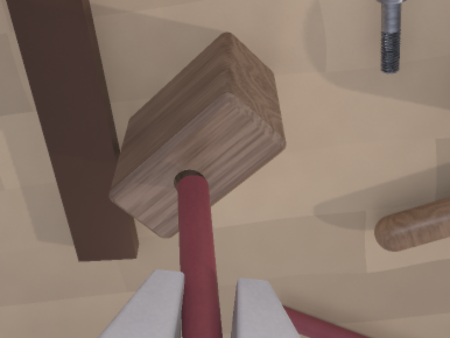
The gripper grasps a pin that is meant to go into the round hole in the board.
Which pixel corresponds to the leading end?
[193, 186]
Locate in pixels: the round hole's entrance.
[189, 183]
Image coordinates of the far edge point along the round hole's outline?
[188, 195]
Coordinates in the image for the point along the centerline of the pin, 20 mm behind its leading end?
[197, 255]
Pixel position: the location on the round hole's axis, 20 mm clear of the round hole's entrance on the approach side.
[185, 241]
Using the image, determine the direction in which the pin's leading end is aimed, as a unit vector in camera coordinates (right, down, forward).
[-0.05, -0.61, 0.79]
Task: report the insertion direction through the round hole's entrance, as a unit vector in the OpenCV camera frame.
[0.04, -0.50, 0.87]
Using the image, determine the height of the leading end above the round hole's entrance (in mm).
2.8 mm
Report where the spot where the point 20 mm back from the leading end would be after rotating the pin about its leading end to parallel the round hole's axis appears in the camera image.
[188, 246]
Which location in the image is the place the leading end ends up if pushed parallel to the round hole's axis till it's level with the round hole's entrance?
[193, 179]
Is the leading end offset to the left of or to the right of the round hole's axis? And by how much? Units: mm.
right, 0.8 mm
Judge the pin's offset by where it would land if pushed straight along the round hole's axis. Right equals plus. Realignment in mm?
-0.8 mm
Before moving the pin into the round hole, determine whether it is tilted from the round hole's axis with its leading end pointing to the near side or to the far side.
near side
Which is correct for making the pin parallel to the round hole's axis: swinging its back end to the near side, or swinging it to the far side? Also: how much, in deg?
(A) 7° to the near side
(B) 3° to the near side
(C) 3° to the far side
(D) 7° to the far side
A
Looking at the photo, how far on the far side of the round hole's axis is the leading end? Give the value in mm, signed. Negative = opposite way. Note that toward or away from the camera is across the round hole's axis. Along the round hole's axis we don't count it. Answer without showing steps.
-1.2
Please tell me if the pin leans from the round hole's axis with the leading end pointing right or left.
left
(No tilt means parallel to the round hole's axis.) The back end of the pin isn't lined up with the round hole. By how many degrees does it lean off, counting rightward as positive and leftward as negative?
+5°
